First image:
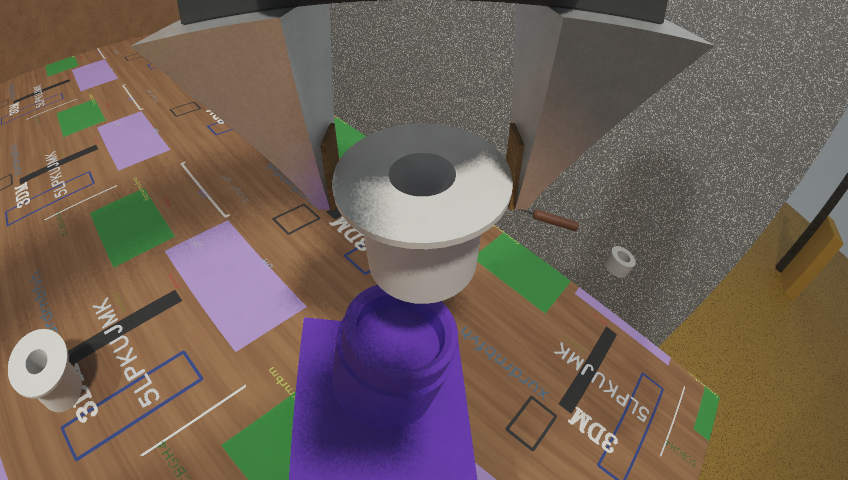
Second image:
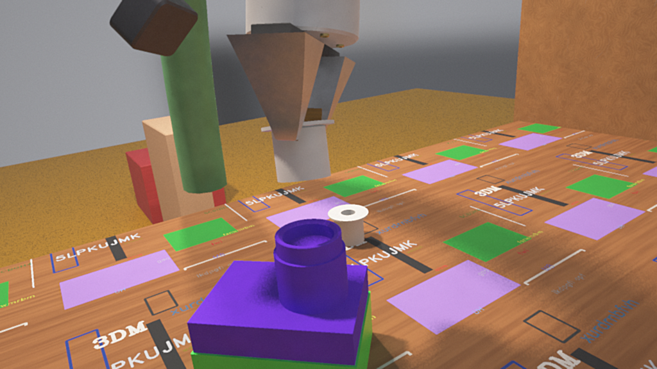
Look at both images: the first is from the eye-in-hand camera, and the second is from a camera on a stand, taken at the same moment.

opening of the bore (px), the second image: [307, 232]
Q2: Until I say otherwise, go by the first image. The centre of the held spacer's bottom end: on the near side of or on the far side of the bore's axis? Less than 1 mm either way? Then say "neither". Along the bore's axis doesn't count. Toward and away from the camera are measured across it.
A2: neither
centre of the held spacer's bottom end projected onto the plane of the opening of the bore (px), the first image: [400, 324]
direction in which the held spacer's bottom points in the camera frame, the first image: [0.00, 0.65, 0.76]
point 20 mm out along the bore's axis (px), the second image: [305, 202]
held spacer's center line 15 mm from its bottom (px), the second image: [301, 153]
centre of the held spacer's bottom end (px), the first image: [422, 257]
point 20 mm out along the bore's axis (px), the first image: [413, 292]
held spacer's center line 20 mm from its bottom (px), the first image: [422, 210]
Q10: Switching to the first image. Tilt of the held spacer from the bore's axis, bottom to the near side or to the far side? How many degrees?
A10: 9° to the far side
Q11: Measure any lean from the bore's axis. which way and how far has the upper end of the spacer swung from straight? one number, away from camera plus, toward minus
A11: -9°
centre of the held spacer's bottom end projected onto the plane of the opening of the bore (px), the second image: [309, 231]
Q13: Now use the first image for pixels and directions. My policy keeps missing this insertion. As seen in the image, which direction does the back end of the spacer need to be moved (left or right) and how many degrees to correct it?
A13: Right, 11 degrees
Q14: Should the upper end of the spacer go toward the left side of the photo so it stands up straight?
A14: No
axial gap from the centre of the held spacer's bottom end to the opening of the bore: 35.8 mm
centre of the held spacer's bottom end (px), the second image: [304, 178]
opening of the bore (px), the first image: [402, 326]
